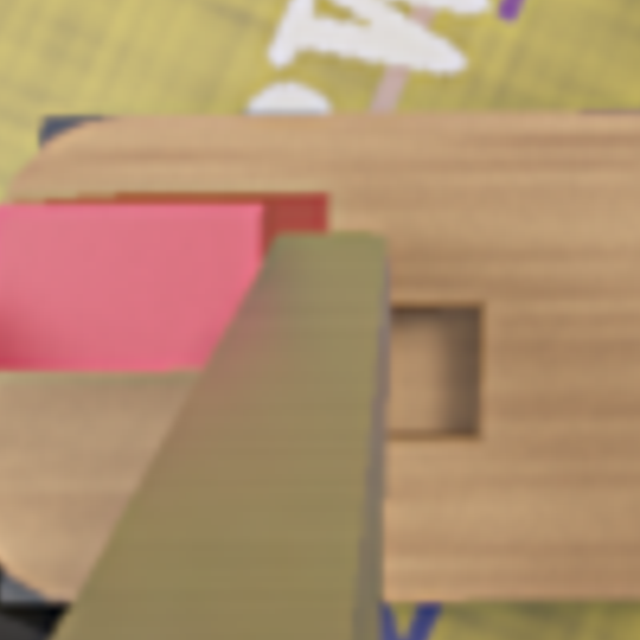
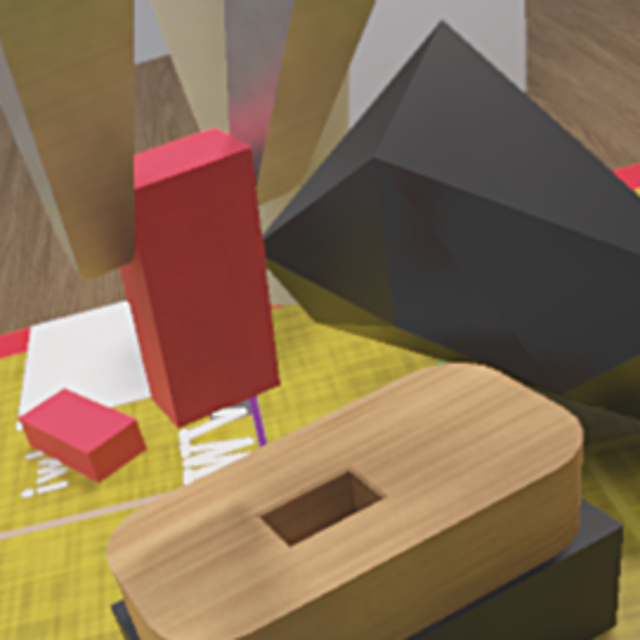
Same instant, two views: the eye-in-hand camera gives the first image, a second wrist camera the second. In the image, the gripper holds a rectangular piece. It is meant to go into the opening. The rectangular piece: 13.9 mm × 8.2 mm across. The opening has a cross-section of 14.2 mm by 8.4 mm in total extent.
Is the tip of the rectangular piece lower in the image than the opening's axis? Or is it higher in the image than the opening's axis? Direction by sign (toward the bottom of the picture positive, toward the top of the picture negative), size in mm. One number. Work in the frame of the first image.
-7

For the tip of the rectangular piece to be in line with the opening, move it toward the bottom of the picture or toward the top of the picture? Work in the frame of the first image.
down

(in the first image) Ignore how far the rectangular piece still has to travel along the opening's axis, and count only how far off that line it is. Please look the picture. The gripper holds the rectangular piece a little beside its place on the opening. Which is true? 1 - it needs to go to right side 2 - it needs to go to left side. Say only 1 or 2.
1

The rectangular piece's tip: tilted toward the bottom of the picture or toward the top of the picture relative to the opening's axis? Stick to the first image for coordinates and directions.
up

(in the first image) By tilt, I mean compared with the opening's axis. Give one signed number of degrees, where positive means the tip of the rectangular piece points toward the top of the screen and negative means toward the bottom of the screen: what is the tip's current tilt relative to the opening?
4

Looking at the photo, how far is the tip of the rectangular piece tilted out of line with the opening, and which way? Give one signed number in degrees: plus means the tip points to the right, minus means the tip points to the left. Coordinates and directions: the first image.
-3°

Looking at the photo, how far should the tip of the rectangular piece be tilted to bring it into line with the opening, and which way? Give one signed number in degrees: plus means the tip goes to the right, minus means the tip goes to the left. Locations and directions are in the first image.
3°

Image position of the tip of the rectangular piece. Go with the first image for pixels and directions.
(214, 260)

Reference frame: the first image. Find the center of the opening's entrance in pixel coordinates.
(375, 373)

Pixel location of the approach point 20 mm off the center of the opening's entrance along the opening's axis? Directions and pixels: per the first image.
(321, 380)

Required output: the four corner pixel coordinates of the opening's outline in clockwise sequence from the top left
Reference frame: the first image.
(275, 309), (480, 307), (476, 438), (267, 440)

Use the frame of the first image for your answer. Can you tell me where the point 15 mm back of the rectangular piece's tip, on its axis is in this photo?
(169, 273)

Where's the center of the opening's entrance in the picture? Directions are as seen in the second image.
(320, 505)

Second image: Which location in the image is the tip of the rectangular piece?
(215, 392)

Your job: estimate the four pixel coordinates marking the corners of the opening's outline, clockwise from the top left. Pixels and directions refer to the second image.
(258, 513), (348, 467), (384, 496), (289, 545)

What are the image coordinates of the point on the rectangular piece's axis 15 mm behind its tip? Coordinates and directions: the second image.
(194, 279)

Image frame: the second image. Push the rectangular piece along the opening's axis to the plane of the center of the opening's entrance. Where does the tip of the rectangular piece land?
(245, 504)

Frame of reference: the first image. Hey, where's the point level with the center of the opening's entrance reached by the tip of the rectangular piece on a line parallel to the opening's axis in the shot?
(272, 265)

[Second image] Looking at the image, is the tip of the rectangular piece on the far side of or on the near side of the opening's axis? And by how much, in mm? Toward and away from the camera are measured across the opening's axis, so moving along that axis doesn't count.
4 mm to the far side
